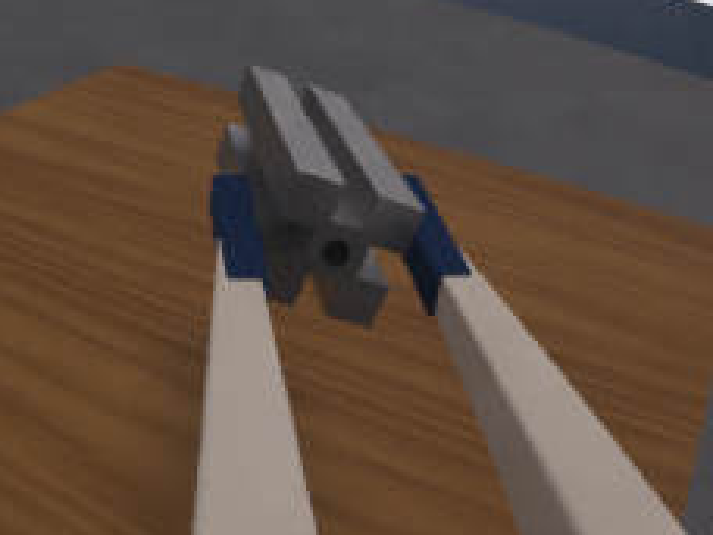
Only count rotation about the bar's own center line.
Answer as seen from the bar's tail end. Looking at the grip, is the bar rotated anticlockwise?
no

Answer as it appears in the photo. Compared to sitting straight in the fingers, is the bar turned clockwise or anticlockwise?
clockwise

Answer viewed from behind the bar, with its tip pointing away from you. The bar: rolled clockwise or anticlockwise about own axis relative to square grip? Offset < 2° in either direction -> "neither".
clockwise

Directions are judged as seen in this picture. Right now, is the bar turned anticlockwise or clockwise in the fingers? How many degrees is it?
18° clockwise
